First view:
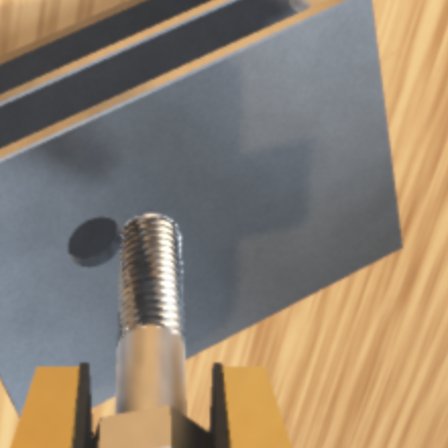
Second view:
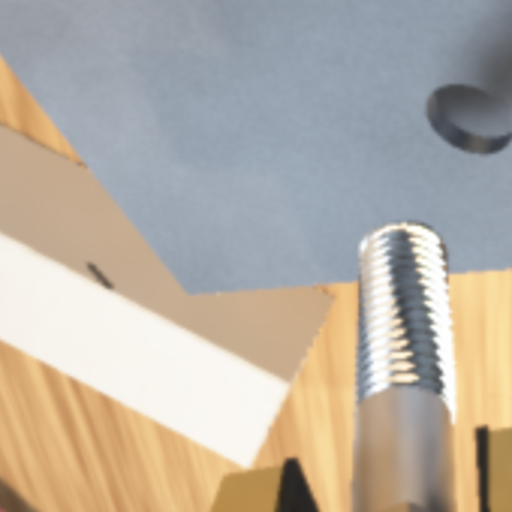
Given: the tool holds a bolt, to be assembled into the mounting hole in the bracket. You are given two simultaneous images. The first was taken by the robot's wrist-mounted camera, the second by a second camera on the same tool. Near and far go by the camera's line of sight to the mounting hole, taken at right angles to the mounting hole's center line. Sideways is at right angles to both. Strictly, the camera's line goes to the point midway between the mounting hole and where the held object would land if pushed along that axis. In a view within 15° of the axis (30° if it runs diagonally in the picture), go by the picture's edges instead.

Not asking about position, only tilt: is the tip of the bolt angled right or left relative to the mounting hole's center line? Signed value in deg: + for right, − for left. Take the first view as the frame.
23
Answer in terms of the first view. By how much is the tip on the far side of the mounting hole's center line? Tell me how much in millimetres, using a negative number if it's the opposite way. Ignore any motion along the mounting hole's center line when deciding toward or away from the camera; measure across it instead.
-5
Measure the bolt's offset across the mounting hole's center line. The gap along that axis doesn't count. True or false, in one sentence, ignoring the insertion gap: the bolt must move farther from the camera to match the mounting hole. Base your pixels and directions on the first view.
True, it must move farther from the camera.
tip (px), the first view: (150, 235)
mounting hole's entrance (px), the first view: (95, 242)
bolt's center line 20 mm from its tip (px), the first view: (150, 322)
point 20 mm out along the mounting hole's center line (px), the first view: (139, 307)
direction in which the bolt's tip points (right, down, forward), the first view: [0.01, -0.60, 0.80]
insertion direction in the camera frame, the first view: [-0.39, -0.48, 0.79]
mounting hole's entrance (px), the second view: (469, 120)
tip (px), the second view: (403, 252)
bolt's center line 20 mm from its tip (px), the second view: (403, 380)
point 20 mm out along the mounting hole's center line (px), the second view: (403, 248)
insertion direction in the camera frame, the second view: [0.37, -0.68, 0.63]
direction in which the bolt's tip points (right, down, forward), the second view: [0.01, -0.60, 0.80]
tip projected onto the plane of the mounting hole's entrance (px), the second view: (444, 171)
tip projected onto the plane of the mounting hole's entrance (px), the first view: (120, 196)
